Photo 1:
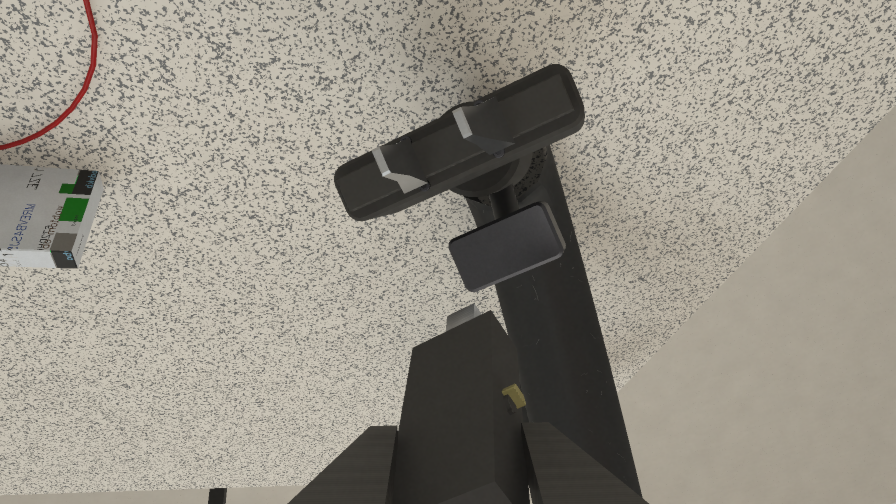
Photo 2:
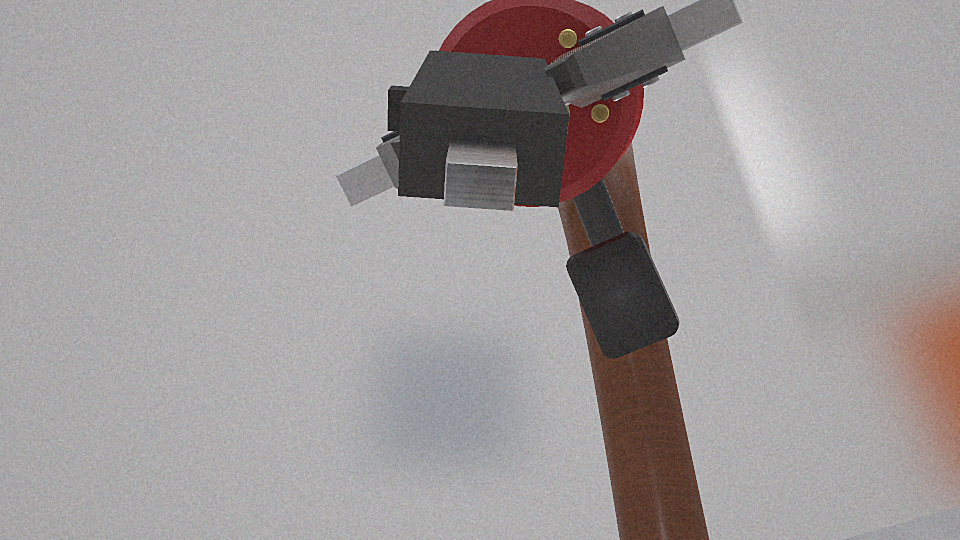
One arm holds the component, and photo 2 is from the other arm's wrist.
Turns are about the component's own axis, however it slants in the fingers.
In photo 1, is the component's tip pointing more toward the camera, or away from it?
Away

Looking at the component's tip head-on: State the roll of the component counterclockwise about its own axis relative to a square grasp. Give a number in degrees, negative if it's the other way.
-30
